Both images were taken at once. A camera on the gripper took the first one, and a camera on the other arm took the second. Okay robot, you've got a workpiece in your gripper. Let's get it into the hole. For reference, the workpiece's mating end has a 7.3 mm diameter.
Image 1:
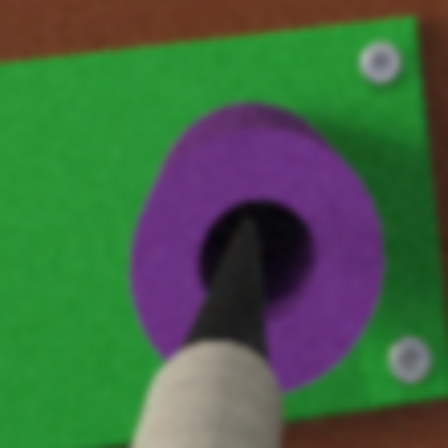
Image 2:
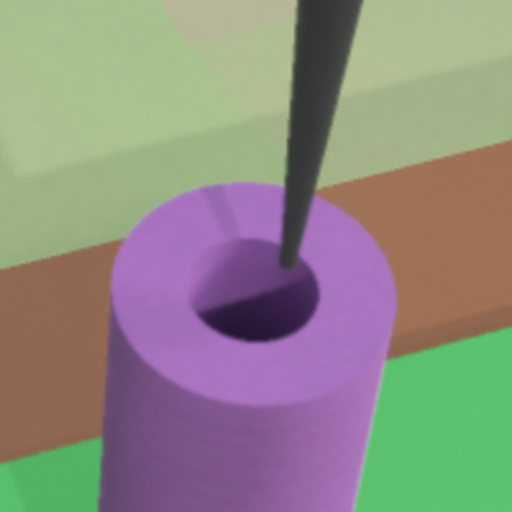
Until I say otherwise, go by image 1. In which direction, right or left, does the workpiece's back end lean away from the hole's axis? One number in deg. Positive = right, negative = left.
-3.2
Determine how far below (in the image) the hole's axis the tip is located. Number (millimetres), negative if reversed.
-4.0
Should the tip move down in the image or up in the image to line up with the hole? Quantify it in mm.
down, 4.0 mm
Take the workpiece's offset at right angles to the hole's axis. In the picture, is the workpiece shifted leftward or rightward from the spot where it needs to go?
It's shifted leftward.
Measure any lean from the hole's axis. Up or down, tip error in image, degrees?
Up 6.7°
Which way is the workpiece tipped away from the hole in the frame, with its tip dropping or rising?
rising
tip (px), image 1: (248, 227)
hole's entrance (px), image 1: (257, 261)
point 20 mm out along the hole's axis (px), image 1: (262, 294)
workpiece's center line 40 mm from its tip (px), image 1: (221, 373)
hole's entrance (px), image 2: (253, 289)
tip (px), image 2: (287, 264)
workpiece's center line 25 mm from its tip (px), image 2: (325, 26)
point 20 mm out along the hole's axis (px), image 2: (274, 135)
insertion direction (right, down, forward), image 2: [0.01, 0.62, 0.78]
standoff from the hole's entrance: 8.2 mm
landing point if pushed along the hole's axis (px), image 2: (278, 324)
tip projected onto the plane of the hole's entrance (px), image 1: (247, 217)
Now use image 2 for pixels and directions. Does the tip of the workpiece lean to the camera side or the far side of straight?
It leans to the camera side, by 7.4°.
